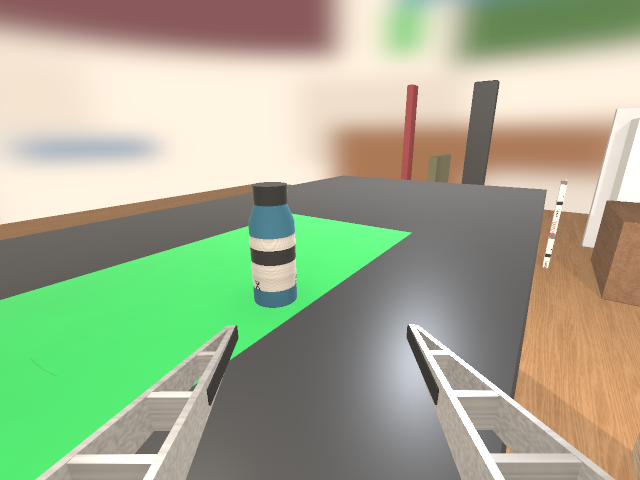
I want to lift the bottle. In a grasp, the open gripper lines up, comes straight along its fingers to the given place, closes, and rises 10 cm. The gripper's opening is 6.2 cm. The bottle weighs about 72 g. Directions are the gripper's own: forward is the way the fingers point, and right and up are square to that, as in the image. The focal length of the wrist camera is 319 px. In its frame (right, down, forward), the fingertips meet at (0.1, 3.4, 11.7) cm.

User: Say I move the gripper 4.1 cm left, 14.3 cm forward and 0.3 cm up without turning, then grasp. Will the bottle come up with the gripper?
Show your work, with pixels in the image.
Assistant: Open fingertips: (230, 224) and (308, 223)
Their height above the table: 7.2 cm
Way in: clear.
The fingers overlap it by 0.6 cm from their tips.
They meet a corner or a slope.
That's too steep for friction to hold.
Answer: No.

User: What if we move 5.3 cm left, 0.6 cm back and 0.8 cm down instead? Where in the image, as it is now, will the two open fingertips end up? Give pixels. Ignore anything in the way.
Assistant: (88, 360) and (260, 359)

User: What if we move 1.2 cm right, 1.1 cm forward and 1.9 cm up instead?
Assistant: (272, 271) and (435, 270)

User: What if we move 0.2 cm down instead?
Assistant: (238, 336) and (406, 335)

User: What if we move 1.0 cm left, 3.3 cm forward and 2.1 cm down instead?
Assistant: (238, 330) and (366, 330)
